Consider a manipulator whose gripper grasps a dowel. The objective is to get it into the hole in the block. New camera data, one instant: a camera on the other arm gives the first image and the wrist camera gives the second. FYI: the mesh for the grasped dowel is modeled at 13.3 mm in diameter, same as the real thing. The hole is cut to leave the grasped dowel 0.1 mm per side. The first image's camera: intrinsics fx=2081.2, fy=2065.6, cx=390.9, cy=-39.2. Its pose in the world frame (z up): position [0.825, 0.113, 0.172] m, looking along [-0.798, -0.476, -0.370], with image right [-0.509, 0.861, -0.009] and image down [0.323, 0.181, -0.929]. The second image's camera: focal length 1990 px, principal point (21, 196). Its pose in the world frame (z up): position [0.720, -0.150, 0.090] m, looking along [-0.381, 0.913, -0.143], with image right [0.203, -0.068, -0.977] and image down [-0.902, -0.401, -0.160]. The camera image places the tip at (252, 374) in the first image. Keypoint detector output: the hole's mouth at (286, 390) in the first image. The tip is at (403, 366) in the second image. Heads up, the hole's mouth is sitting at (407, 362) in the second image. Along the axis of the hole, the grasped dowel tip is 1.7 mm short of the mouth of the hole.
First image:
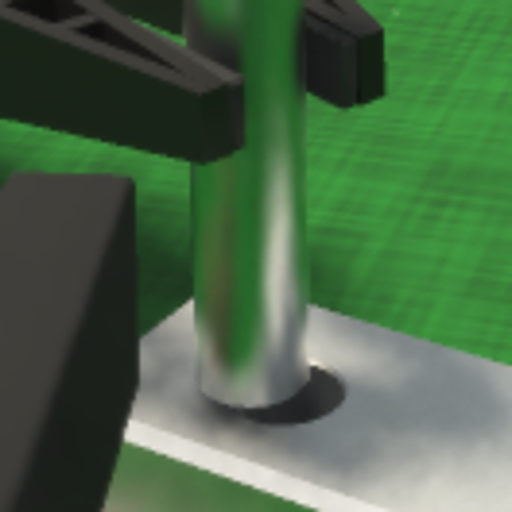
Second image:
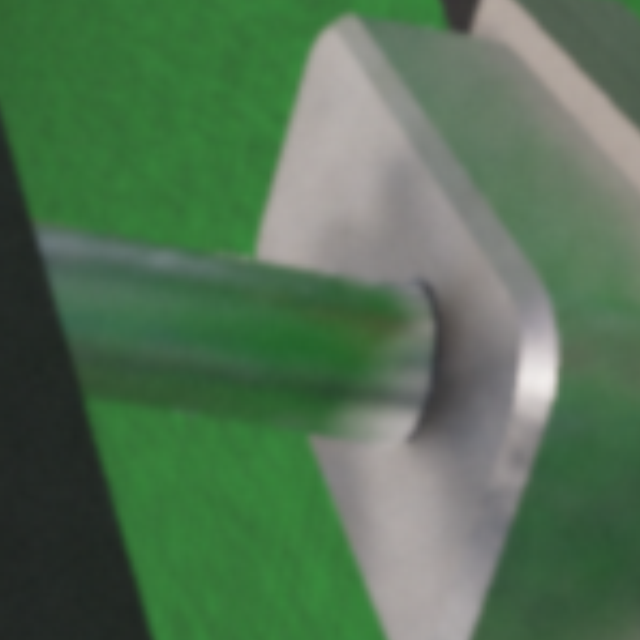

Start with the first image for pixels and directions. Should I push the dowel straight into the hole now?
No. Move the dowel 3.9 mm right and 1.0 mm closer to the camera. Then push it straight in.
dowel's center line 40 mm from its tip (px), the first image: (246, 73)
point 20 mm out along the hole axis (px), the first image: (281, 243)
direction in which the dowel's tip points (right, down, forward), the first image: [-0.01, 0.92, 0.38]
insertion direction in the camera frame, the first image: [0.01, 0.93, 0.37]
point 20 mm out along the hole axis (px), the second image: (174, 326)
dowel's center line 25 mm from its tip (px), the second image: (102, 316)
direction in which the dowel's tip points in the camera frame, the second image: [0.98, 0.17, 0.12]
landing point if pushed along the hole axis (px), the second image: (423, 369)
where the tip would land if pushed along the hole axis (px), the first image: (252, 387)
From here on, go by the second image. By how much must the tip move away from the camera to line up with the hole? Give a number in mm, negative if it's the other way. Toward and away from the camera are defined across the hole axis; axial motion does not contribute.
+4.1
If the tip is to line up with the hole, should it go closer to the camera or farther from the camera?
farther
